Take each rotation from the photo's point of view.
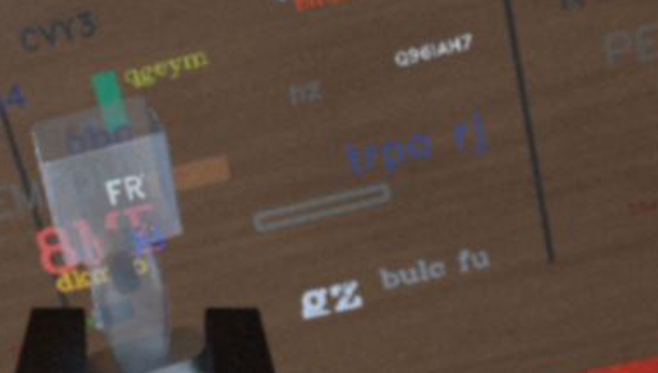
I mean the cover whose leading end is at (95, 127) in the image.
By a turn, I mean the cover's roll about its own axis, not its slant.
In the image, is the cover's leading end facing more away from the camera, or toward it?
toward
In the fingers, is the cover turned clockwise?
no
